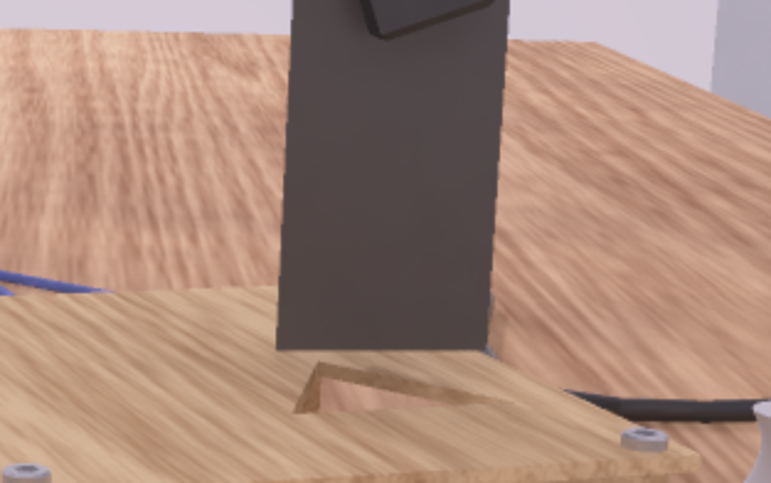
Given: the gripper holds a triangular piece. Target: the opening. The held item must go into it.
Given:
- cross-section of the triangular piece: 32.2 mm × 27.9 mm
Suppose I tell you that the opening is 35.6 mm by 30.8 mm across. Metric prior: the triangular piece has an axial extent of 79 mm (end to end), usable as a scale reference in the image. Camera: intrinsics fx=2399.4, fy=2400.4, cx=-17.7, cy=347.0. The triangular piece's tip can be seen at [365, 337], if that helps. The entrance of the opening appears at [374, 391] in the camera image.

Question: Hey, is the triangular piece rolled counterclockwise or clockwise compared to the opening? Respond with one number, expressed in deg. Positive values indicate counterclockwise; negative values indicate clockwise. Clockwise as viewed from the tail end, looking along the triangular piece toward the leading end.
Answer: -10

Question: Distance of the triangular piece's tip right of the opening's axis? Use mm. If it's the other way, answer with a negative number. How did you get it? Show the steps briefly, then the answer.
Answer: Leading end at [365, 337], opening at [374, 391]
Gap along the axis ≈ 6.3 mm
Pushed straight in, it lands at [362, 378]
Its miss has a component of 12.0 px left
Scale that way ≈ 6.7 px/mm
Offset = 12.0 / 6.7 = 1.8 mm
Final answer: -1.8

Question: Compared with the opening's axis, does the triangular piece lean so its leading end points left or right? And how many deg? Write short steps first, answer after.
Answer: Leading end at [365, 337]
30 mm back along its center line: [376, 141]
If it were straight, that would be at [376, 141]
The difference has a component of 0.0 px right
At about 6.77 px/mm, that's 0.0 / 6.77 = 0.0 mm
Its tail end leans asin(0.0 / 30) = 0° that way
Final answer: 0 deg

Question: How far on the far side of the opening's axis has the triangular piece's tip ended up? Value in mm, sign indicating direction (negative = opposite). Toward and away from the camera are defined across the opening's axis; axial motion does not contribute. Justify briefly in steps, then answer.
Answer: Leading end at [365, 337], opening at [374, 391]
Gap along the axis ≈ 6.3 mm
Pushed straight in, it lands at [362, 378]
Its miss has a component of 12.8 px away from the camera
Scale that way ≈ 1.51 px/mm
Offset = 12.8 / 1.51 = 8.5 mm
Final answer: 8.5

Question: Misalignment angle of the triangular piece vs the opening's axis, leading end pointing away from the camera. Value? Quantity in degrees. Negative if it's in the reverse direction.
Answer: 0
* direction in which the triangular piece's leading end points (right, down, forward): [-0.02, 0.98, 0.22]
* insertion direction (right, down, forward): [-0.02, 0.98, 0.22]
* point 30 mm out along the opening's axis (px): [385, 192]
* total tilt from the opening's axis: 0 deg
